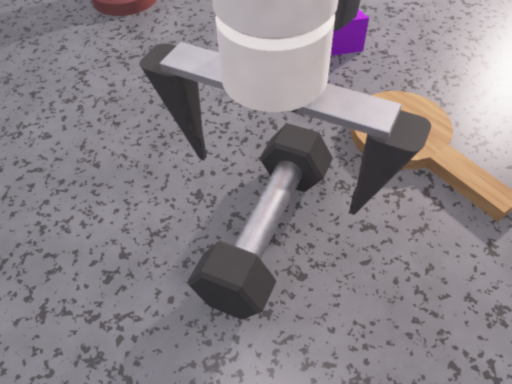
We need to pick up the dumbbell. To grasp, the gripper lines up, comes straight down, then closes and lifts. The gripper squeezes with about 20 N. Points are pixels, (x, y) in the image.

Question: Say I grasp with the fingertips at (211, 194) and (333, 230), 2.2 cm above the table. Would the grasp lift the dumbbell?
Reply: Yes

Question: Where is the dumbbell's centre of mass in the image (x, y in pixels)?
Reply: (266, 213)
